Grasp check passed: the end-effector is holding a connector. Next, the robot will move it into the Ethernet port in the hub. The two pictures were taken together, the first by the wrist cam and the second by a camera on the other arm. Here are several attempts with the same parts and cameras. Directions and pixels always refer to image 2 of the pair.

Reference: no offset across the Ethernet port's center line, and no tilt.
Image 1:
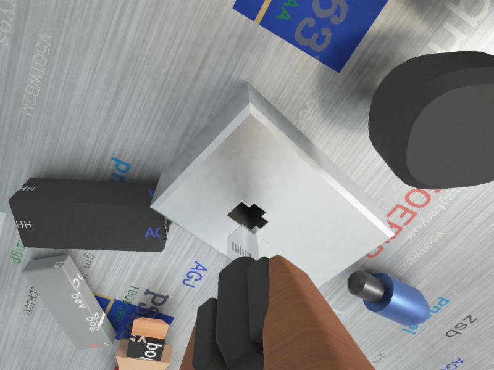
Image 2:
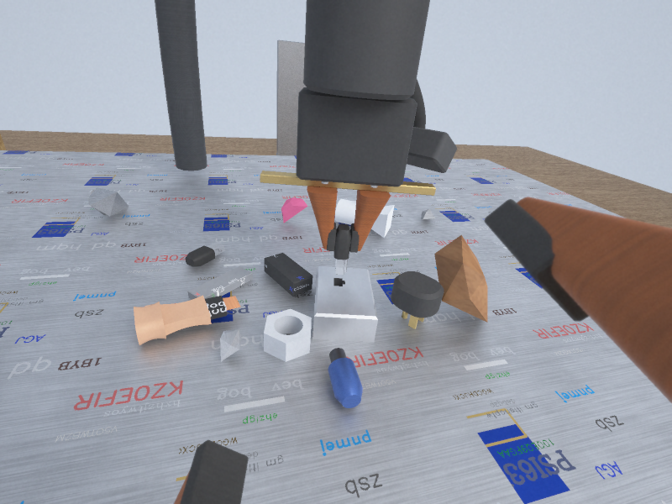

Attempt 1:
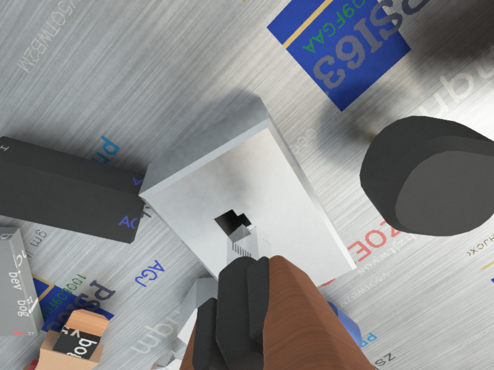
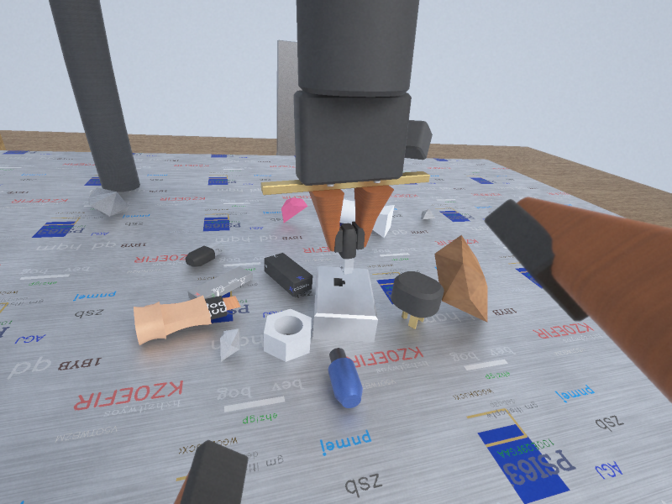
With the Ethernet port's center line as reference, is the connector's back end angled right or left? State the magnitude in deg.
Left, 3.5°
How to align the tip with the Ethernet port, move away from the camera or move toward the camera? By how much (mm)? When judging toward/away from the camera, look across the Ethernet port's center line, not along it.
Toward, 1.0 mm
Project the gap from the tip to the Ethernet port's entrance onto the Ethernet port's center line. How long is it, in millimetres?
11.5 mm

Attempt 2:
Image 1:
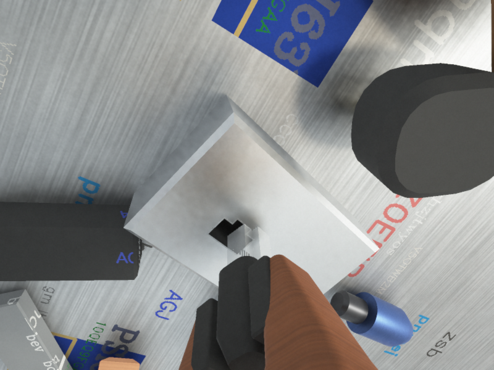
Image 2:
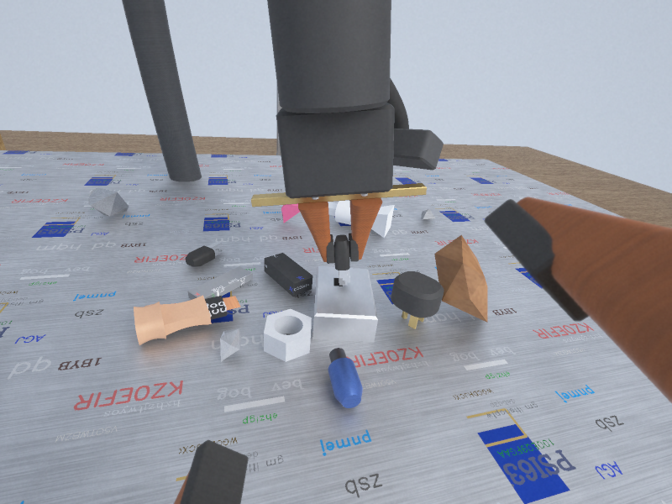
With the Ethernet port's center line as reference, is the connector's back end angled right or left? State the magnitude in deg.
Left, 7.9°
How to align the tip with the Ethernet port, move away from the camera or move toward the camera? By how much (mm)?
Away, 3.0 mm
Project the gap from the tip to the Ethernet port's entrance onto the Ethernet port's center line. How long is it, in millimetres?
3.2 mm
